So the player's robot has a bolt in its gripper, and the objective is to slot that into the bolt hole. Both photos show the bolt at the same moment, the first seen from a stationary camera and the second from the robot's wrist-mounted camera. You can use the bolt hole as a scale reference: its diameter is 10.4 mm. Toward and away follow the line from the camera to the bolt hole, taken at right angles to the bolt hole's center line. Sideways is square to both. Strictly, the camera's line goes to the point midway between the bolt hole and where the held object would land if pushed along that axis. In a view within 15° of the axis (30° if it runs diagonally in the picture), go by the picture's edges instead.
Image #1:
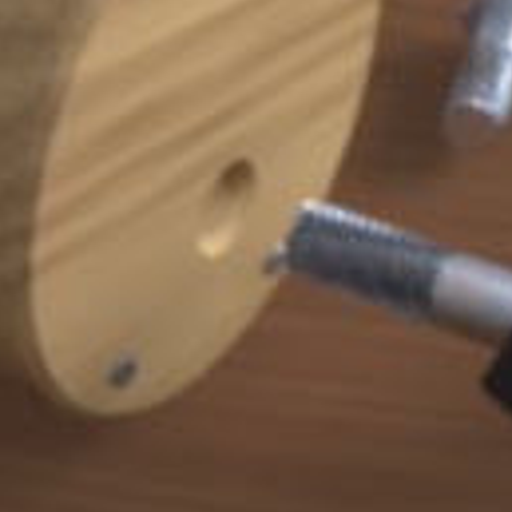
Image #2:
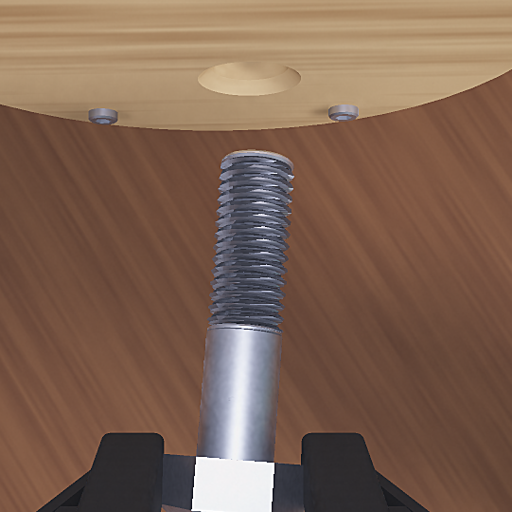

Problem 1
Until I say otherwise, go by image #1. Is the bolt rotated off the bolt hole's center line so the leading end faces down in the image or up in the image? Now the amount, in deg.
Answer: Down, 4°
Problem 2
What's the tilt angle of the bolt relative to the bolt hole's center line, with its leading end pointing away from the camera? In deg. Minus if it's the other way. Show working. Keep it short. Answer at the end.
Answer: Leading end at (303, 236)
30 mm back along its center line: (502, 311)
If it were straight, that would be at (508, 331)
The difference has a component of 10.8 px closer to the camera
At about 2.74 px/mm, that's 10.8 / 2.74 = 3.9 mm
Its back end leans asin(3.9 / 30) = 7° that way, so its leading end points farther from the camera
Answer: 7
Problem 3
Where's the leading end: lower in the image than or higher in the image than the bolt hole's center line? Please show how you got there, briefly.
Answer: Leading end at (303, 236), bolt hole at (227, 207)
Gap along the axis ≈ 11.2 mm
Pushed straight in, it lands at (231, 203)
Its miss has a component of 5.8 px up in the image
Scale that way ≈ 7.56 px/mm
Offset = 5.8 / 7.56 = 0.8 mm
Answer: Higher
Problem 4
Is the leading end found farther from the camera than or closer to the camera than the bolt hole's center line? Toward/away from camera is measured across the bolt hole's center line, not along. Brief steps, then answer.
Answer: Image #1: leading end at (303, 236), bolt hole at (227, 207)
Image #2: leading end at (257, 162), bolt hole at (249, 79)
Let g be the gap along the axis, d the offset away from image #1's camera, and s the offset downward in image #1
s ≈ -0.8 mm
In image #1 it looks 10.5 mm out along the axis: 0.91 g + 0.42 d = 10.5
In image #2 it looks 1.1 mm across the axis (right is positive): 0.84 d - 0.54 s = 1.1
Solving: g = 11.2 mm, d = 0.8 mm
Answer: Farther
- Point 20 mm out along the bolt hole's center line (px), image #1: (356, 267)
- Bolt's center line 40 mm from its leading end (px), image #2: (234, 470)
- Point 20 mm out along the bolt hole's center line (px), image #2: (249, 228)
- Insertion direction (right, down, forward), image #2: [0.00, -1.00, 0.06]
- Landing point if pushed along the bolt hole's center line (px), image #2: (257, 79)
